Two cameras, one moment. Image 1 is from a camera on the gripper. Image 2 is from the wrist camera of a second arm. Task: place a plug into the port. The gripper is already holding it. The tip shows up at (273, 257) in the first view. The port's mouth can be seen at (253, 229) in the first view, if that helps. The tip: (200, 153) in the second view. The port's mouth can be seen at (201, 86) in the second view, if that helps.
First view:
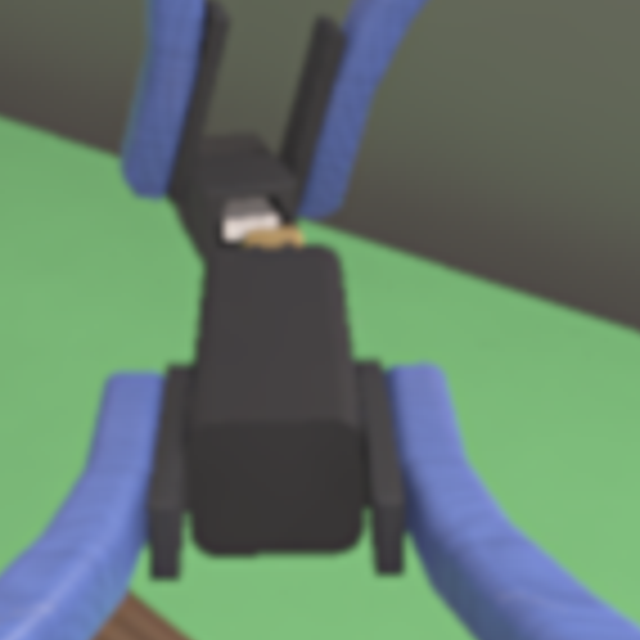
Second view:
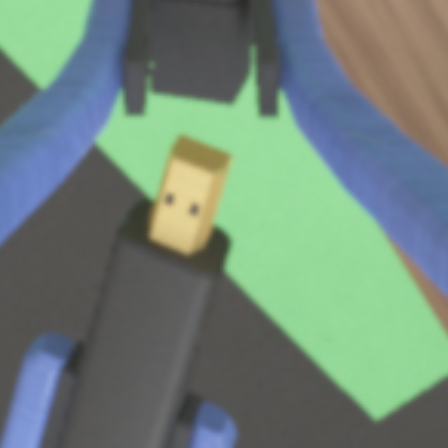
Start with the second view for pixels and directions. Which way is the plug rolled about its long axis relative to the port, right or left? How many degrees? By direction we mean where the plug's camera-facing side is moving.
0 degrees

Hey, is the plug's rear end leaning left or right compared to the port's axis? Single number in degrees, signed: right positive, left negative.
-13

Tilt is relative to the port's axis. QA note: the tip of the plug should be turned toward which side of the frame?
Left

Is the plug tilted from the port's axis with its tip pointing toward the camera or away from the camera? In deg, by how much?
3 degrees toward

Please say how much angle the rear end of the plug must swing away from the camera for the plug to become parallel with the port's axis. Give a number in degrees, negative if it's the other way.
-3
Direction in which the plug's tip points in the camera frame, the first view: [0.00, -0.25, 0.97]
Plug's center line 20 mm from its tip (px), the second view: (161, 285)
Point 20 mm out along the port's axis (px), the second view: (196, 229)
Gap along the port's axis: 9 mm
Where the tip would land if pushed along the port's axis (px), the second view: (202, 86)
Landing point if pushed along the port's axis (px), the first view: (254, 230)
